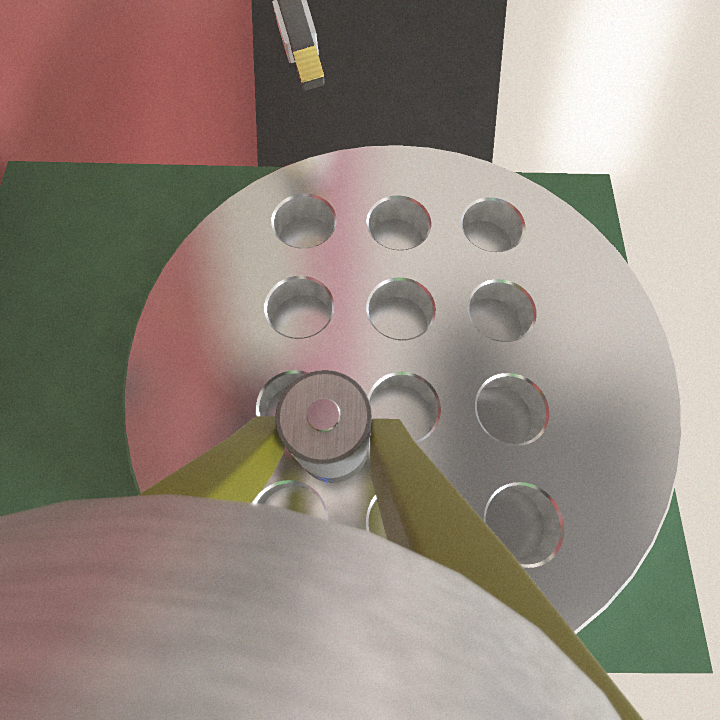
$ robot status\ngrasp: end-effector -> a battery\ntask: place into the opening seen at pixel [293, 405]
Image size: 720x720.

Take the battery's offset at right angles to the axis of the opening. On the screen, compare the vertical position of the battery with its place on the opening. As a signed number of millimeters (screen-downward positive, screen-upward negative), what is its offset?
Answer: +15.4 mm
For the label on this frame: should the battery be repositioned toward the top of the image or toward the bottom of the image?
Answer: Top
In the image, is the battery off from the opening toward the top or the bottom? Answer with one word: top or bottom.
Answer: bottom
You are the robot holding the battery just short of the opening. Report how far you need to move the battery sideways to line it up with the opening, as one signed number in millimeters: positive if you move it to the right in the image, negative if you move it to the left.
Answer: -15.2 mm
